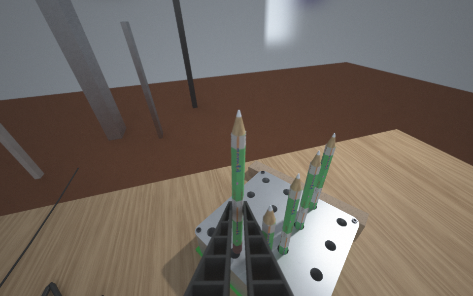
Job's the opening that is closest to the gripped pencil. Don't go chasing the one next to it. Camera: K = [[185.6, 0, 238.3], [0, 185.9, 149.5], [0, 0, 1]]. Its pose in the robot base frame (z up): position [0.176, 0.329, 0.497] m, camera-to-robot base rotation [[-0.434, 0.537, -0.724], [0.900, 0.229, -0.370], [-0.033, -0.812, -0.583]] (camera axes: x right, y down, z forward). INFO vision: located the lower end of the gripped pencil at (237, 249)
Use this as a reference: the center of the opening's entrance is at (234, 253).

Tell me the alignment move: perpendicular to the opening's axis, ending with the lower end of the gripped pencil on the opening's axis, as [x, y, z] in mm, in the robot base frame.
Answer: [0.1, -3.2, 0.0]
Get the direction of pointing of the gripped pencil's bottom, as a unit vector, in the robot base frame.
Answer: [0.03, -0.03, -1.00]
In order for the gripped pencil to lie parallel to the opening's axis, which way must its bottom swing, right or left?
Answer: right
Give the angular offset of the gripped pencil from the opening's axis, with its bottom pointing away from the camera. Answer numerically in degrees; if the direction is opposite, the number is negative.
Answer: -1
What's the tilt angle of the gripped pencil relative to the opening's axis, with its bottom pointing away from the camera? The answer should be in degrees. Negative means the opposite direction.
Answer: -1
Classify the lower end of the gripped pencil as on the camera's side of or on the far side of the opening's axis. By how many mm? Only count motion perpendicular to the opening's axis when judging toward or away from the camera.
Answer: camera's side, 2 mm
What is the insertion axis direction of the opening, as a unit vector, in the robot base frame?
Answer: [0.00, 0.00, -1.00]
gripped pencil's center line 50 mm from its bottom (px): (237, 217)
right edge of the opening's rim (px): (240, 252)
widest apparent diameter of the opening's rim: 11 px
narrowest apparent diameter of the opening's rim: 11 px
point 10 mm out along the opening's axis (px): (234, 247)
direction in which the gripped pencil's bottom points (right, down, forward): [-0.01, 0.82, 0.57]
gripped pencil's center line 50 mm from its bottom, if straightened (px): (234, 218)
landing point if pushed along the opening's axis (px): (237, 254)
